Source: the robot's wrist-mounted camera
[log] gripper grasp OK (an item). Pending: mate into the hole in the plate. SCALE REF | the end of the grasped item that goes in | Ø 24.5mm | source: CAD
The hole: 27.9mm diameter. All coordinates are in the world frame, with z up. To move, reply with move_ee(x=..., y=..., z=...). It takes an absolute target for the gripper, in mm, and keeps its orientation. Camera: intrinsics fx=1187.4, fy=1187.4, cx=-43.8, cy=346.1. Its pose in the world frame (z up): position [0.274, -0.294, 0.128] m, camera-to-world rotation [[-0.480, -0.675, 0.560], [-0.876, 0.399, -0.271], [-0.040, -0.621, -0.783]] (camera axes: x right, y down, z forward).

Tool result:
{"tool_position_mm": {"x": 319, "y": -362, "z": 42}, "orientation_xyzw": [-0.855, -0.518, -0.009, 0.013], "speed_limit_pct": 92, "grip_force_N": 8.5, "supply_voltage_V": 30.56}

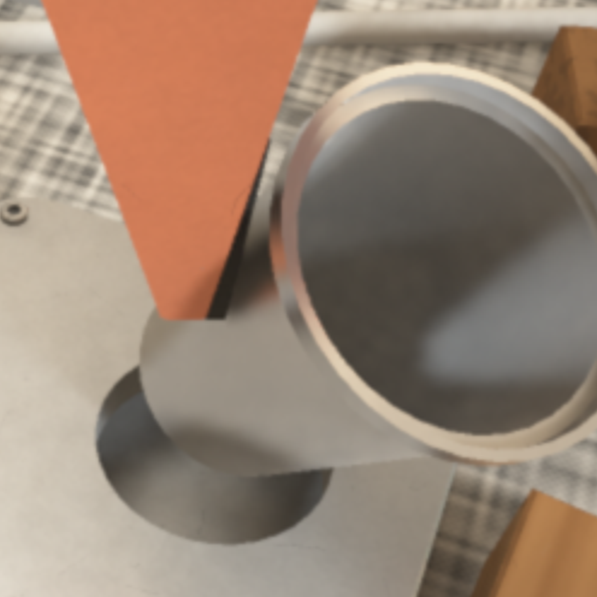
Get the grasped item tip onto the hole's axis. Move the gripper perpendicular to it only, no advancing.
move_ee(x=317, y=-358, z=42)
